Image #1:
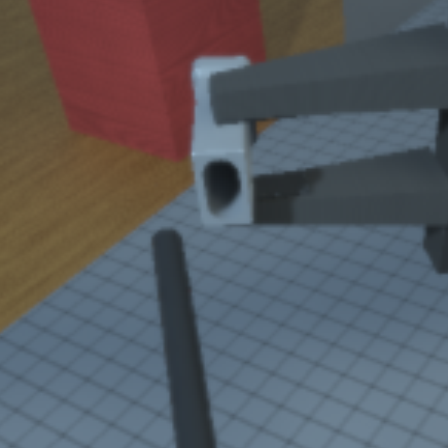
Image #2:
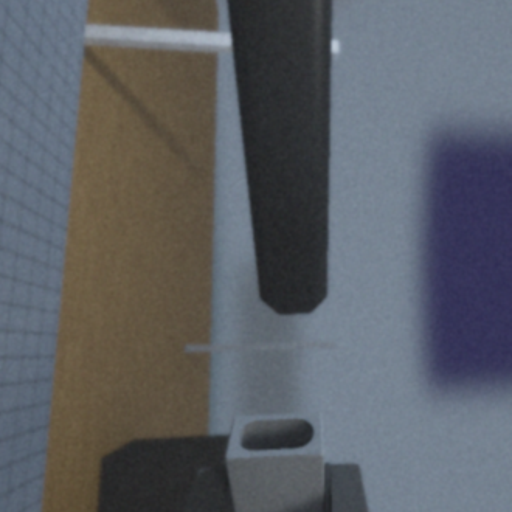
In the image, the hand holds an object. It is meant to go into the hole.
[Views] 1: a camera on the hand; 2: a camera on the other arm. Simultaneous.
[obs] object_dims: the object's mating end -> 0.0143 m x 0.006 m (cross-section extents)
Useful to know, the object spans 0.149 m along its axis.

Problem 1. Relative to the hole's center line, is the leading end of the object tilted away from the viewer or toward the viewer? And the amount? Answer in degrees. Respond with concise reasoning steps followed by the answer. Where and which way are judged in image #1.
If it were straight, the object would be seen about 39° from end-on
It's seen about 37° from end-on
Its rear end leans 39 - 37 = 2° toward the viewer, so its leading end points away from the viewer
Answer: 2° away
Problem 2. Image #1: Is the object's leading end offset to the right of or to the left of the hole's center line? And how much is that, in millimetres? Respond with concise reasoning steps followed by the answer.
Leading end at (168, 245), hole at (223, 190)
Gap along the axis ≈ 25.6 mm
Pushed straight in, it lands at (175, 174)
Its miss has a component of 48.4 px to the left
Scale that way ≈ 4.4 px/mm
Offset = 48.4 / 4.4 = 11.0 mm
Answer: 11.0 mm left
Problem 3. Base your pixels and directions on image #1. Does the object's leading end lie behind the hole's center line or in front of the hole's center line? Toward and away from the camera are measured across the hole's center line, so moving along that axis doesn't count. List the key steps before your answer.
Image #1: leading end at (168, 245), hole at (223, 190)
Image #2: leading end at (294, 309), hole at (276, 433)
Let g be the gap along the axis, d the offset away from image #1's camera, and s the offset to the right in image #1
s ≈ -11.0 mm
In image #1 it looks 11.7 mm out along the axis: 0.57 g + 0.82 d + 0.04 s = 11.7
In image #2 it looks 6.3 mm across the axis (right is positive): -0.95 d - 0.32 s = 6.3
Solving: g = 25.5 mm, d = -2.9 mm
Answer: in front
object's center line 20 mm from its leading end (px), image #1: (177, 309)
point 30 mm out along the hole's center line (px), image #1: (220, 274)
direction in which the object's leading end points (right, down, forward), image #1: [-0.25, -0.69, 0.68]
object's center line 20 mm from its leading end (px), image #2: (290, 225)
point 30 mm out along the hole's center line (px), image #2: (265, 317)
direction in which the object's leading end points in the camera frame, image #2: [-0.02, 0.82, 0.58]
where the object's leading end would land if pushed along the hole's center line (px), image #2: (299, 399)
